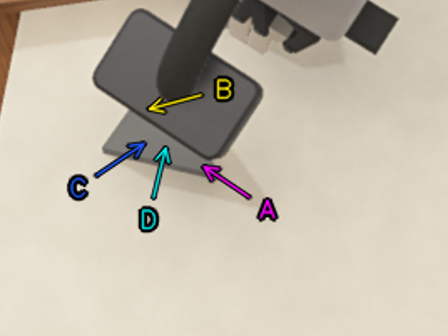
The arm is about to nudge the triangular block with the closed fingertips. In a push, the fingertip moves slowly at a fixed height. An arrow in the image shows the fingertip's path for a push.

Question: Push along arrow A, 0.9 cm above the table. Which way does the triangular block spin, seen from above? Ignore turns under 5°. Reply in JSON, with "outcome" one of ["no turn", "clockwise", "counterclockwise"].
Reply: {"outcome": "no turn"}

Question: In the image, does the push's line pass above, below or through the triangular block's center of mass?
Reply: Through it

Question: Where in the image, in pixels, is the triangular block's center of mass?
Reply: [158, 136]

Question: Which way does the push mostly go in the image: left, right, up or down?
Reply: left

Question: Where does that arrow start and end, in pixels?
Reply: From [249, 197] to [204, 167]
